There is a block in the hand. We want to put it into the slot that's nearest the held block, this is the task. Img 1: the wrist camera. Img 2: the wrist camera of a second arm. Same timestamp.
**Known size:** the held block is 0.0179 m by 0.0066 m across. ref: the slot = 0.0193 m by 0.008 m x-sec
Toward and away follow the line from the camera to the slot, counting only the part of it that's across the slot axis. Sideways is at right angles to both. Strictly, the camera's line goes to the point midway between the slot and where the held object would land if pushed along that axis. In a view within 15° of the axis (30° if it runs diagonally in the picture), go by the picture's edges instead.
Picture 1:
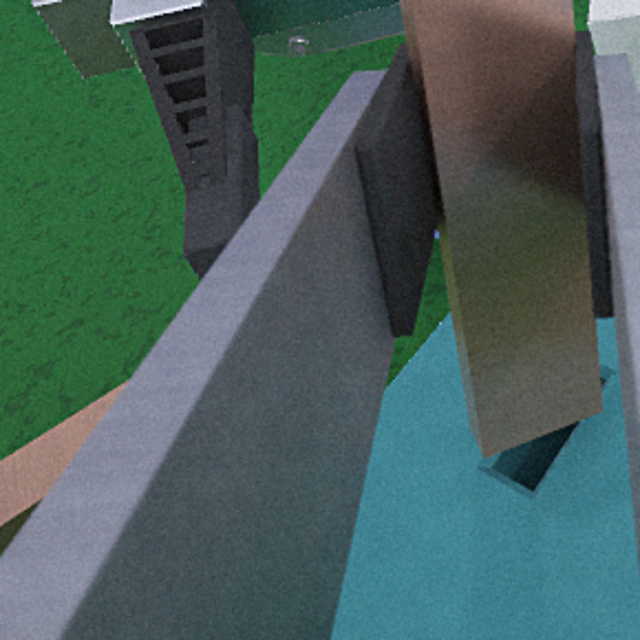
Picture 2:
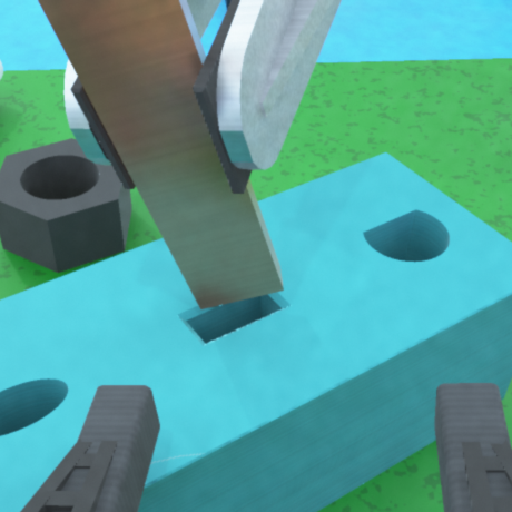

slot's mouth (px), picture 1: (548, 418)
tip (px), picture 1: (536, 419)
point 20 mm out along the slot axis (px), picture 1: (506, 342)
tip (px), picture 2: (240, 287)
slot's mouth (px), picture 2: (234, 310)
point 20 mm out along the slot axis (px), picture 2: (235, 235)
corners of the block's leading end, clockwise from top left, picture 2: (199, 285), (280, 266), (284, 290), (200, 309)
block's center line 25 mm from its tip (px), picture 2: (206, 208)
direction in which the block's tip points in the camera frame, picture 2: [0.24, 0.55, 0.80]
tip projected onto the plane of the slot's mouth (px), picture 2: (240, 302)
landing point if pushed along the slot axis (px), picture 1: (545, 434)
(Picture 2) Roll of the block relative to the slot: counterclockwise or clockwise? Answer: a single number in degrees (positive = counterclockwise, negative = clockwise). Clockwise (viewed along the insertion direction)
-29
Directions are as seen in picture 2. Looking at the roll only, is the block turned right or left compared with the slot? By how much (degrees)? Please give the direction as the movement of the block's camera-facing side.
29° left
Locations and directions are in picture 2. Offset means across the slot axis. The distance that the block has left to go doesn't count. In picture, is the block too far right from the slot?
Yes
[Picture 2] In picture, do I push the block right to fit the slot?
No
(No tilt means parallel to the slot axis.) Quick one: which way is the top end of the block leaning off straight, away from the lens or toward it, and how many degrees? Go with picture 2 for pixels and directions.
Toward the lens, 11°
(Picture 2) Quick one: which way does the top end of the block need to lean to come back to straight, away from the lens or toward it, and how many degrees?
Away from the lens, 11°
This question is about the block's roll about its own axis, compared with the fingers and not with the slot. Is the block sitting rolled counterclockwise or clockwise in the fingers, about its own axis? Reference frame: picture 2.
counterclockwise
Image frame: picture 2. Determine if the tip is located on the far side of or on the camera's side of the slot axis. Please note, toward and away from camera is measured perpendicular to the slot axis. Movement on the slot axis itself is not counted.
far side
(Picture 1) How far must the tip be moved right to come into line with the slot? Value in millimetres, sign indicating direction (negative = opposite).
1.5
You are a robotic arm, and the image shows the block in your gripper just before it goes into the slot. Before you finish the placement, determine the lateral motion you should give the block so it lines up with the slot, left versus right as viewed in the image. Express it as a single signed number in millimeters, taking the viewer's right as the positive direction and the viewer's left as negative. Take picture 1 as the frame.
+1.5 mm
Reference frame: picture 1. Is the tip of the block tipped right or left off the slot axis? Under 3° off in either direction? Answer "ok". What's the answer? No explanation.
left
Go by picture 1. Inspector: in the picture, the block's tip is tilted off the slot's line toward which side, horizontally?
Left
